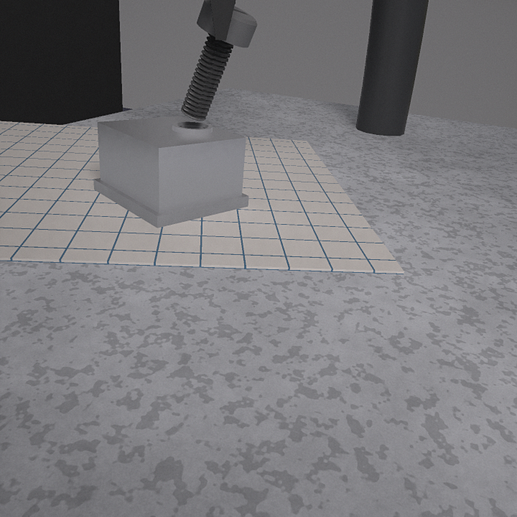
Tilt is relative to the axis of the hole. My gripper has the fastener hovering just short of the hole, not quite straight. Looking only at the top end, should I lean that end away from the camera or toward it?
Away from the camera.
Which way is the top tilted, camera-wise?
Toward the camera.
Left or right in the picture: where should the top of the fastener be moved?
Left
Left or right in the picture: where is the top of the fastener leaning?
Right
